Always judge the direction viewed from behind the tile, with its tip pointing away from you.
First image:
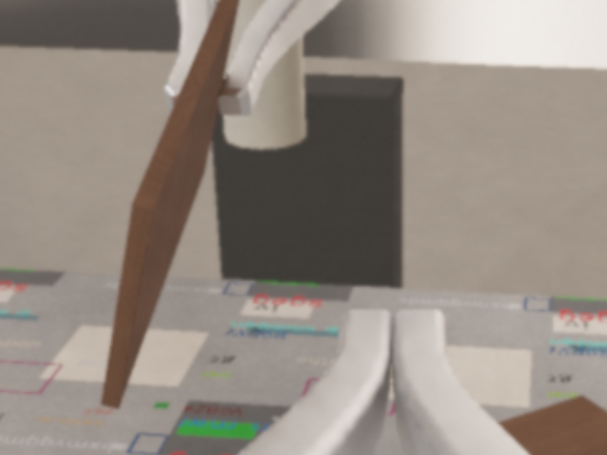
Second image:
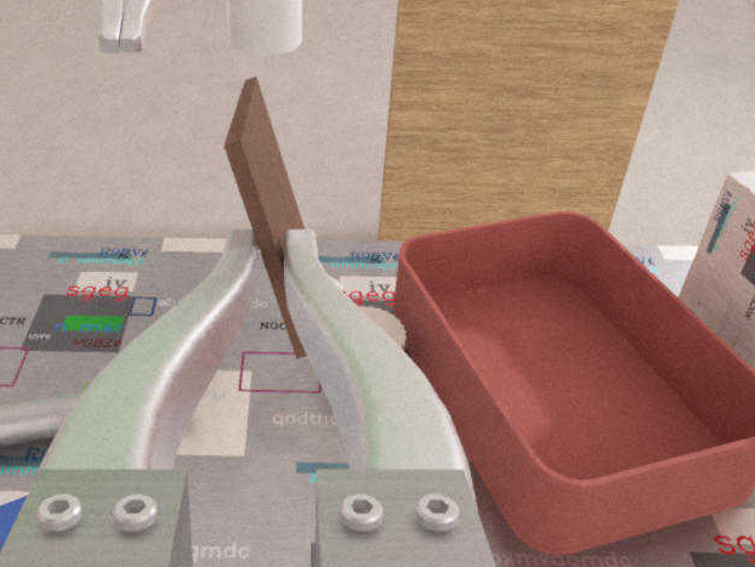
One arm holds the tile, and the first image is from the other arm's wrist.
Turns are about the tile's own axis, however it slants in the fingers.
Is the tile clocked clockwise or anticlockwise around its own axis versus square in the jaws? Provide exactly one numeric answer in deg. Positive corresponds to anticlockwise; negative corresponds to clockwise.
17
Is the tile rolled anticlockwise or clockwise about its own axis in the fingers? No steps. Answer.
anticlockwise
